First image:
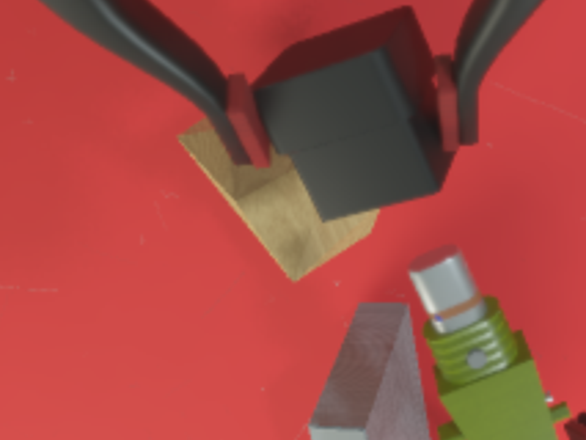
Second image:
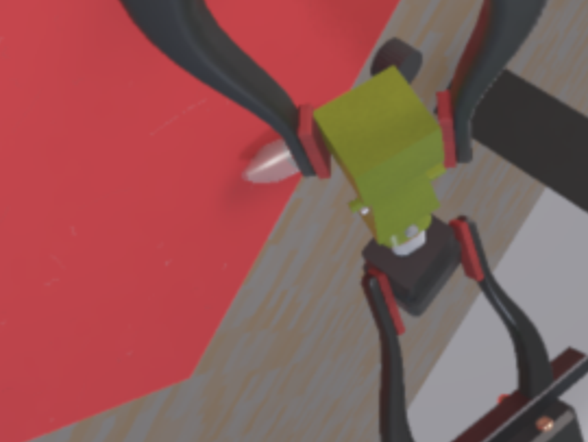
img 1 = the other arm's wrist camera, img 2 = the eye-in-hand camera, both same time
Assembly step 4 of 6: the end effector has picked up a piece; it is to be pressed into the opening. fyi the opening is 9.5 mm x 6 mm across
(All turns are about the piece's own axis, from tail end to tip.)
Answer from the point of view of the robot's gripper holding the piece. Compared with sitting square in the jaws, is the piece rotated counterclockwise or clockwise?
Counterclockwise

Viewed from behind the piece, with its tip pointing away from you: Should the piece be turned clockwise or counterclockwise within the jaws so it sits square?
Clockwise

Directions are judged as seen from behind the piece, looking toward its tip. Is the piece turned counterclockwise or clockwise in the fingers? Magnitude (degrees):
Counterclockwise, 28.8°

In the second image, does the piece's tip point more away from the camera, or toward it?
Away

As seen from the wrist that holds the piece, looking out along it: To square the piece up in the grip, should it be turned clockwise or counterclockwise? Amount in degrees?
Clockwise, 28.8°
